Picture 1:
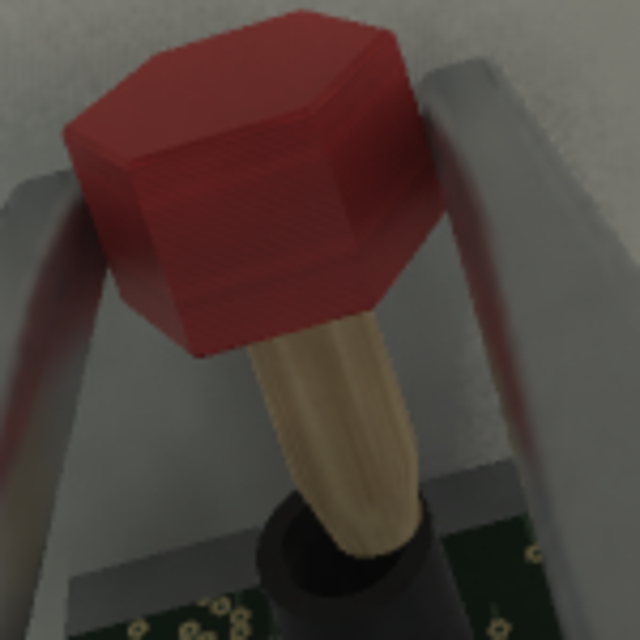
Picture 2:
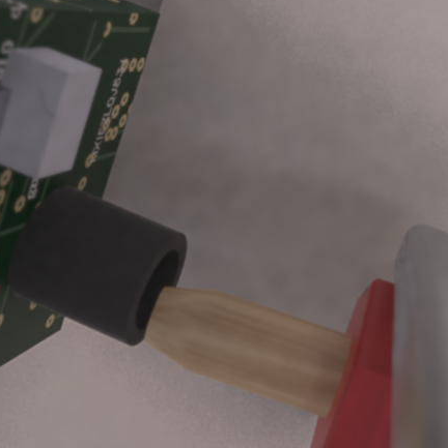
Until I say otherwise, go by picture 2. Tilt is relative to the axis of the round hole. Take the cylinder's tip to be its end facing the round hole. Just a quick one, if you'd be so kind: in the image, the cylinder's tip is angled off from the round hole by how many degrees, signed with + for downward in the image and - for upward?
+5°
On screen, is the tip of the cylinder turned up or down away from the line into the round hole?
down
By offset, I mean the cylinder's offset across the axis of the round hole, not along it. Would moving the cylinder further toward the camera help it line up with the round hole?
Yes
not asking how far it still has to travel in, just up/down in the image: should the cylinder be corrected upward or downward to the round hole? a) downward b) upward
b
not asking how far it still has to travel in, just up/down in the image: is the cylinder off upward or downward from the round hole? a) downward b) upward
a
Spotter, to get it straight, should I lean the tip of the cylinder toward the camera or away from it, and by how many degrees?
Away from the camera, 9°
